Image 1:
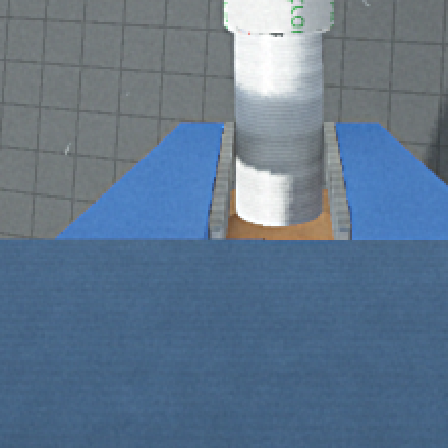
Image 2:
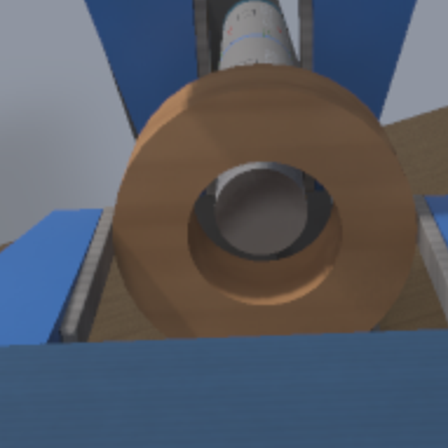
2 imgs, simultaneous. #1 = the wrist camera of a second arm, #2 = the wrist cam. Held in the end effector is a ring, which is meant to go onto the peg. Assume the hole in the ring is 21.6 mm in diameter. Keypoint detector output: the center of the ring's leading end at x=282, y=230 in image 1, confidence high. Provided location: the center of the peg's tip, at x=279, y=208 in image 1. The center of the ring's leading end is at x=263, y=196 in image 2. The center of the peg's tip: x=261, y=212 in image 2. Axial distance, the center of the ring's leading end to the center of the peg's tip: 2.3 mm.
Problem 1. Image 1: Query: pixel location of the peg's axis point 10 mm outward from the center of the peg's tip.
x=279, y=265

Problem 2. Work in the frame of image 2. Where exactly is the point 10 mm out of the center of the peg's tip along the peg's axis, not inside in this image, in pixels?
x=262, y=239

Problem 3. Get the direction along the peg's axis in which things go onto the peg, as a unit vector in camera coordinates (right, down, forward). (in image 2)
[0.00, -0.25, 0.97]

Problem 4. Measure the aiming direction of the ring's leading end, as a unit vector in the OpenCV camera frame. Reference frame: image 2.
[0.00, -0.25, 0.97]

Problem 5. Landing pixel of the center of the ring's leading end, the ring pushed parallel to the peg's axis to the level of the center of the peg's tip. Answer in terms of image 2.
x=263, y=191

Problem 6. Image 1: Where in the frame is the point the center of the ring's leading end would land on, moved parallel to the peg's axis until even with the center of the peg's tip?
x=282, y=216

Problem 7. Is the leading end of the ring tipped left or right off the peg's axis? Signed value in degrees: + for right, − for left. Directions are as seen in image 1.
0

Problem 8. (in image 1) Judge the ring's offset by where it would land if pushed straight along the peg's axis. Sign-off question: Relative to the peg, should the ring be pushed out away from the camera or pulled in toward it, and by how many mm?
Out away from the camera, 3.5 mm

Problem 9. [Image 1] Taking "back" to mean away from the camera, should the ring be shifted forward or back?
back
